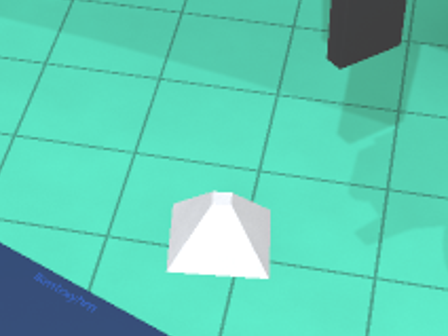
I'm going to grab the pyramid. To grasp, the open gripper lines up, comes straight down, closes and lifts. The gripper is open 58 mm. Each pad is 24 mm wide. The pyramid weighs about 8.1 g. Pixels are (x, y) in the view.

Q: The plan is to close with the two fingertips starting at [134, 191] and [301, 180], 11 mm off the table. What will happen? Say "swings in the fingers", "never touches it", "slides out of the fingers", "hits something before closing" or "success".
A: slides out of the fingers
